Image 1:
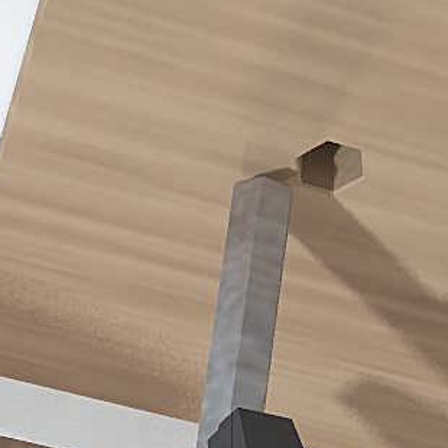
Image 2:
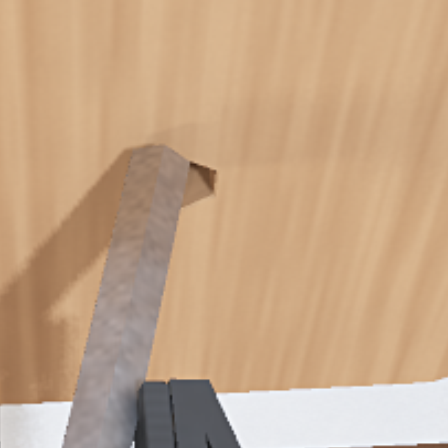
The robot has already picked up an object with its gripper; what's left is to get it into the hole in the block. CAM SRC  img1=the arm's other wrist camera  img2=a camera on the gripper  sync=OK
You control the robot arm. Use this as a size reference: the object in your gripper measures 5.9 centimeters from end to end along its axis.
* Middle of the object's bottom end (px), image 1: (263, 190)
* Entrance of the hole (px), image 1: (330, 168)
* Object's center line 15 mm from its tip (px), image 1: (244, 329)
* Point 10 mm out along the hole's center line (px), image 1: (330, 246)
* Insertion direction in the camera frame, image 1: [0.12, -0.86, 0.49]
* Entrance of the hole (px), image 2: (185, 186)
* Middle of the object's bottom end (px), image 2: (158, 164)
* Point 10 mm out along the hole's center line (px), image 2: (196, 262)
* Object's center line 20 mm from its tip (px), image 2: (122, 326)
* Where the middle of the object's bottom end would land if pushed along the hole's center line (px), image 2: (156, 149)
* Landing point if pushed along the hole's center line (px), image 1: (264, 175)

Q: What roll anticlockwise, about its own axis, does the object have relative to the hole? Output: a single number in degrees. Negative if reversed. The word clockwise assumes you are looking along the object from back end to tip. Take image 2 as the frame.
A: -8

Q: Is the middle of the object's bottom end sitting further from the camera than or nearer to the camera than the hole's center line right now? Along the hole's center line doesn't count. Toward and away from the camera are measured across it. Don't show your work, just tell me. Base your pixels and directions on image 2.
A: Nearer

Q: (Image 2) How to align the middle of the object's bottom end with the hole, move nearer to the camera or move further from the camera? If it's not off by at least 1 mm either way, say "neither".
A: Further

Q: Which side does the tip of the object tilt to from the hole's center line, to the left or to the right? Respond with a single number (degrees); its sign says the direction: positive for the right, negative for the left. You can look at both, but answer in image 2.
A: 15

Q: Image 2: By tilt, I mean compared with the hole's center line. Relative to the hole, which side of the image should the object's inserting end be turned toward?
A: Left

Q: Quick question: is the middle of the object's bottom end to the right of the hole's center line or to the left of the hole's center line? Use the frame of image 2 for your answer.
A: Left
